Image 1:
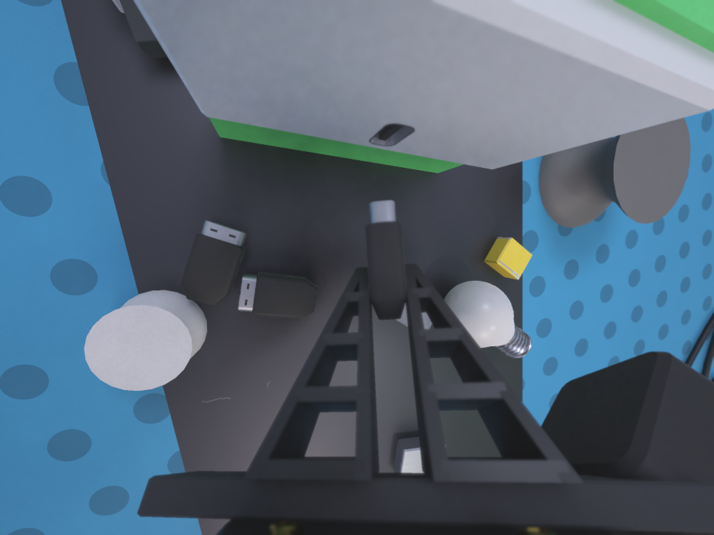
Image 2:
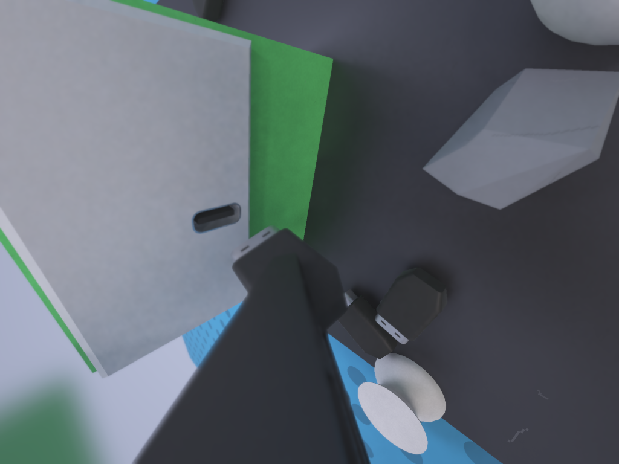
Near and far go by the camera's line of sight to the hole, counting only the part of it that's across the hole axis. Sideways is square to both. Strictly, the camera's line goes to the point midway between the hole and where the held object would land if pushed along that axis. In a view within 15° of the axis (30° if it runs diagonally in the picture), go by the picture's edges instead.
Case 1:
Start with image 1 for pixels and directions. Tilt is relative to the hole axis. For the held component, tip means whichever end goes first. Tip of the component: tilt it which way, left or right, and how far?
9° to the right
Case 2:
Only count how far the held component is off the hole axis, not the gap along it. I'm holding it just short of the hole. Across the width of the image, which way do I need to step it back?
To the right.
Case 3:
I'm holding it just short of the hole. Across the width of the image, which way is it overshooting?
To the left.
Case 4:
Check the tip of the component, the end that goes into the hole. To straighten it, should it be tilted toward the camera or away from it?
Toward the camera
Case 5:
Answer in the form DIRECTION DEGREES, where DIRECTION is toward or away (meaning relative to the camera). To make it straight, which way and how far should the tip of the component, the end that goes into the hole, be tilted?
toward 7
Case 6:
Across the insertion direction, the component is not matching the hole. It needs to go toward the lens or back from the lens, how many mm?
Toward the lens, 1.6 mm.
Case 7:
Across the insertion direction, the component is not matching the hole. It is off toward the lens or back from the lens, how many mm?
Back from the lens, 1.6 mm.
